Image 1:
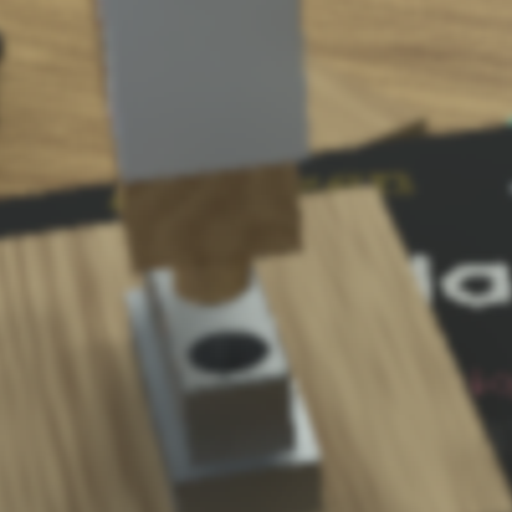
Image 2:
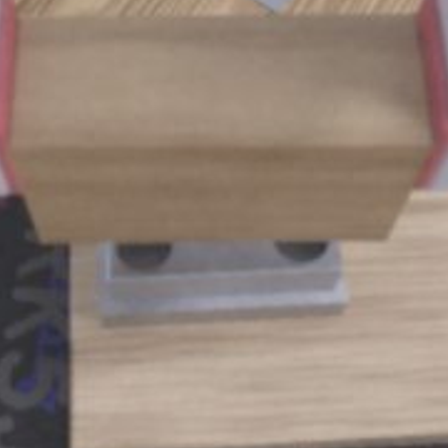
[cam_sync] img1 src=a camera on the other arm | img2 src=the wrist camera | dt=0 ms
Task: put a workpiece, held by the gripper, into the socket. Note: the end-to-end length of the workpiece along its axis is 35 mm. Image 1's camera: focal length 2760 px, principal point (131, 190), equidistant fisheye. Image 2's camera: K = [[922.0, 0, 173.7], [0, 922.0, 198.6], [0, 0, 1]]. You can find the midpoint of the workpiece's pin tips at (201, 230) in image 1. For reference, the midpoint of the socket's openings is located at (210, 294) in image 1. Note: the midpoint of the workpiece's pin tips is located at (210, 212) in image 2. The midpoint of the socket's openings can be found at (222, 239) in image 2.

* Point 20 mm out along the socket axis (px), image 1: (194, 127)
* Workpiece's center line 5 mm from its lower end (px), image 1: (197, 188)
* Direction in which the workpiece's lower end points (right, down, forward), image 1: [0.09, 0.87, 0.48]
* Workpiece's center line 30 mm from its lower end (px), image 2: (217, 101)
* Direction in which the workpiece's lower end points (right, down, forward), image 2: [0.01, 0.43, 0.90]
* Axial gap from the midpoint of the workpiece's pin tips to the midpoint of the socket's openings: 9 mm
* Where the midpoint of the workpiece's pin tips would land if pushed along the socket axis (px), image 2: (208, 237)
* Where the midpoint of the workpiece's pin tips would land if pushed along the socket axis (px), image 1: (208, 305)
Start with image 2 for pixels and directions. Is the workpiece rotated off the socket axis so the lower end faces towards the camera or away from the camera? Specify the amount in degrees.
0.0°
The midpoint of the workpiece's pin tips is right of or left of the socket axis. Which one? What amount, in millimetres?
Left, 2 mm
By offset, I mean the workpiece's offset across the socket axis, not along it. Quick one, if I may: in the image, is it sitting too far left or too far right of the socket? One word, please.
left
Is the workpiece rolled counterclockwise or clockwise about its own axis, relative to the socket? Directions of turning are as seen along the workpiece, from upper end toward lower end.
Clockwise
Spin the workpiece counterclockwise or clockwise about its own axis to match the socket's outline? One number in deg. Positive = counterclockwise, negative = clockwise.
+2.8
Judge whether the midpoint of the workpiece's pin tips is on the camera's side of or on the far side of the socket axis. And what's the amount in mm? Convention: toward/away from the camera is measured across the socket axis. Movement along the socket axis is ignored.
0 mm
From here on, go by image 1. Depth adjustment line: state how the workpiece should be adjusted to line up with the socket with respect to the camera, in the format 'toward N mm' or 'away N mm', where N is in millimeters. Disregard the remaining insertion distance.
away 2 mm
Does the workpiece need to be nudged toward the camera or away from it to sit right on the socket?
Away from it
